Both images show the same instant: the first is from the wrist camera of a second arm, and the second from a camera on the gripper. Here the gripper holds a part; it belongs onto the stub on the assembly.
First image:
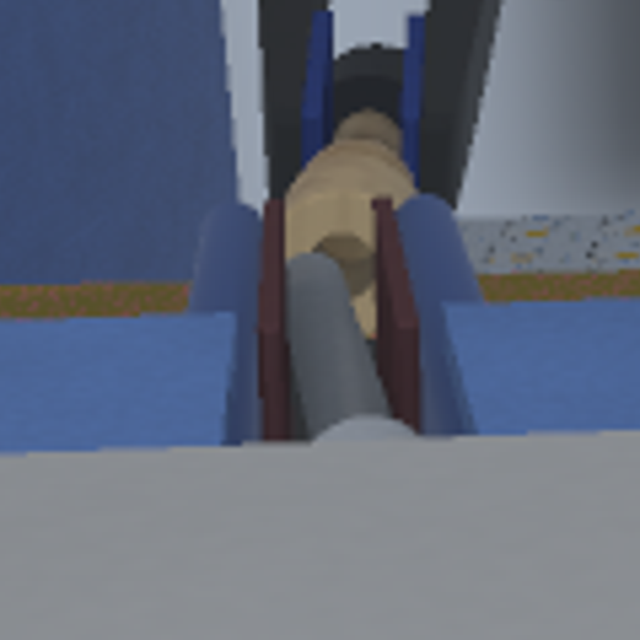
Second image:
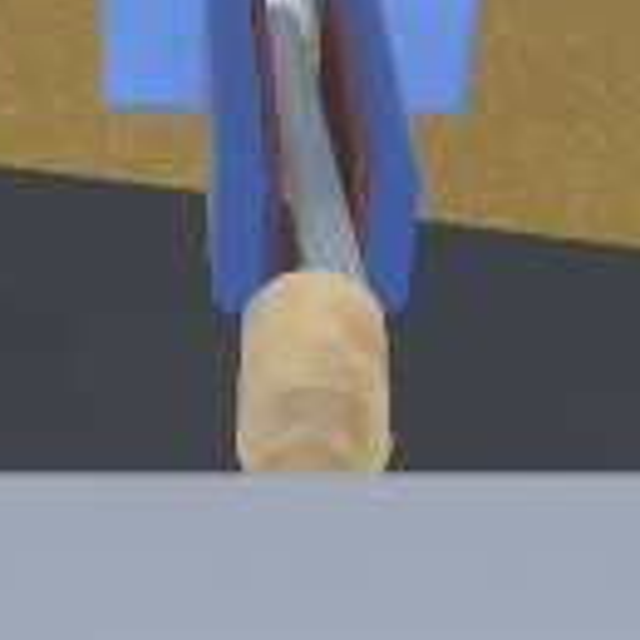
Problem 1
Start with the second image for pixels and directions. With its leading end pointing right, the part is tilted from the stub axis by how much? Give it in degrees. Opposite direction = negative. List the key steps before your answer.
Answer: Leading end at (313, 325)
10 mm back along its center line: (313, 401)
If it were straight, that would be at (330, 401)
The difference has a component of 15.9 px left
At about 12.26 px/mm, that's 15.9 / 12.26 = 1.3 mm
Its back end leans asin(1.3 / 10) = 7° that way, so its leading end points right
So: +7

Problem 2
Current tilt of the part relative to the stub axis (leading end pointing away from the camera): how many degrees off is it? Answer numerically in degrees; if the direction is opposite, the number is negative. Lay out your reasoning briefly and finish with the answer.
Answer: Leading end at (313, 325)
10 mm back along its center line: (313, 401)
If it were straight, that would be at (330, 401)
The difference has a component of 3.6 px towards the camera
At about 9.29 px/mm, that's 3.6 / 9.29 = 0.4 mm
Its back end leans asin(0.4 / 10) = 2° that way, so its leading end points away from the camera
So: +2

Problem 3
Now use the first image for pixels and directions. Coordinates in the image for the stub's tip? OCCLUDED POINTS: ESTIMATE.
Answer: (310, 283)

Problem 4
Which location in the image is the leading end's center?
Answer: (342, 266)

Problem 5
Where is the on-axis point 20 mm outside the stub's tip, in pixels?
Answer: (294, 227)

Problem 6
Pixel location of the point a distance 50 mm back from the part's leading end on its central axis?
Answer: (367, 147)

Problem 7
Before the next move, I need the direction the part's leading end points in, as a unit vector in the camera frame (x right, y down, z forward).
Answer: [-0.05, 0.24, -0.97]

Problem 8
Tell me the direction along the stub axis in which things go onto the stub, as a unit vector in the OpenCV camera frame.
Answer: [0.09, 0.23, -0.97]

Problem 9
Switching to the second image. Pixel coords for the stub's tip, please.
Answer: (338, 285)

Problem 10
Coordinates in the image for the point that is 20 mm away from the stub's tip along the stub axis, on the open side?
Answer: (374, 437)

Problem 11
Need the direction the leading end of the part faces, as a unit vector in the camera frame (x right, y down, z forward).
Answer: [0.00, -0.57, 0.82]

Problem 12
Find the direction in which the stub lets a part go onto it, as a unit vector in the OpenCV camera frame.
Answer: [-0.13, -0.58, 0.81]

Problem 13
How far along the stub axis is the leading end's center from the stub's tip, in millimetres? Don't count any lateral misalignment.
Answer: 5.3 mm

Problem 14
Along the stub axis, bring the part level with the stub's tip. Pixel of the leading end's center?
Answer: (305, 287)

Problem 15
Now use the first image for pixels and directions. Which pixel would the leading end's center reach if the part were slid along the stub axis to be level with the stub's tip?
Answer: (348, 282)
